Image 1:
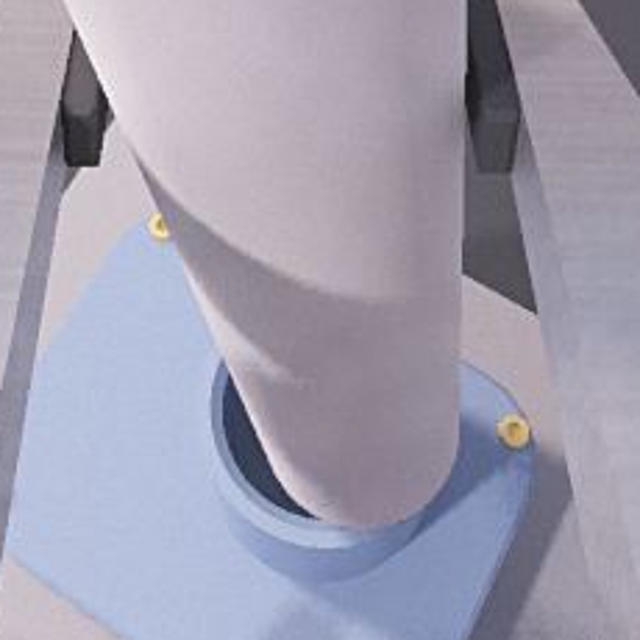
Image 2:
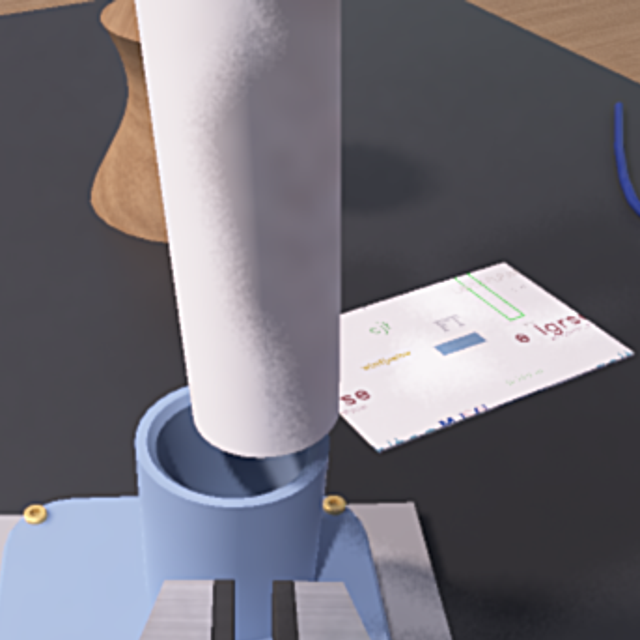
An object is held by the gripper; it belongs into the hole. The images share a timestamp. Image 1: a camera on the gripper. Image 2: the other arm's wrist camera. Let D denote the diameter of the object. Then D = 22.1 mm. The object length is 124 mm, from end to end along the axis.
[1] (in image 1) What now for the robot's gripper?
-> Swing the object's rear end 5.0° to the right and 2.3° toward the bottom of the picture, pivoting on its bottom. Shift the object 4 mm to the left and 3 mm toward the top of the picture. Then guide it straight in.
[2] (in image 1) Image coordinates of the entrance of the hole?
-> (323,406)
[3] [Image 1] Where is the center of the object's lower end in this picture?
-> (360,422)
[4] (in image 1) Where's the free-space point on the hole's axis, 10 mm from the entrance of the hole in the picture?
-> (324,386)
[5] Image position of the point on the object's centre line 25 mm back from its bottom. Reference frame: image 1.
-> (347,357)
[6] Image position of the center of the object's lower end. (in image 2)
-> (266,407)
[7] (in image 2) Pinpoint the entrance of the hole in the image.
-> (232,438)
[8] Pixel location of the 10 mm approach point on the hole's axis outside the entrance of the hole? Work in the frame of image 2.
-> (233,387)
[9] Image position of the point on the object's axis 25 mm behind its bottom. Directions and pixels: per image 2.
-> (256,260)
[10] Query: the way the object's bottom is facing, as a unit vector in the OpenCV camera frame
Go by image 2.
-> [0.09, 0.70, 0.71]
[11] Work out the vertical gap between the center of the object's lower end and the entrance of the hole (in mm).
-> 7
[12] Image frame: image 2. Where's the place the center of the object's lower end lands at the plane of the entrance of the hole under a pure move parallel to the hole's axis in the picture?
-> (264,440)
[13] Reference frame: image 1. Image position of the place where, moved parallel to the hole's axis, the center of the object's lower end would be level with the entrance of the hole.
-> (358,434)
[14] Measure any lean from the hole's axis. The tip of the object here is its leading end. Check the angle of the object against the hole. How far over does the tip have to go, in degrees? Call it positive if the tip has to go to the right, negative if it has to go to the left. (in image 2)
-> -5.4°
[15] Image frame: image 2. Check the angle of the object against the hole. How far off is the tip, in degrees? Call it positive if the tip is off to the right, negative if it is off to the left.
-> +5.4°
